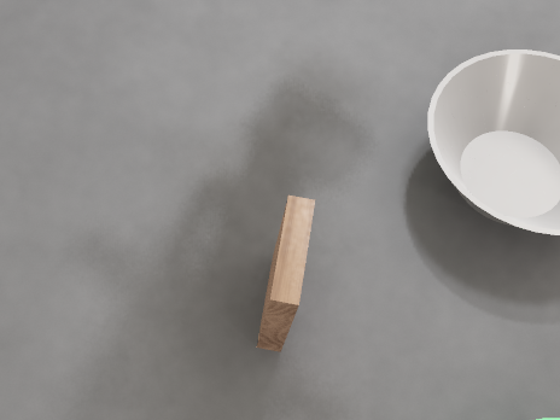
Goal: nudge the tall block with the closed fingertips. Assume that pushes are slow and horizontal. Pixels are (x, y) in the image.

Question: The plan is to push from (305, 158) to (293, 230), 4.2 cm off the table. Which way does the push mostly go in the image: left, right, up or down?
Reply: down

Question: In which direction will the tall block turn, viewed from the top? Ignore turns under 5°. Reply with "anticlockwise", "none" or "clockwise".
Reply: none
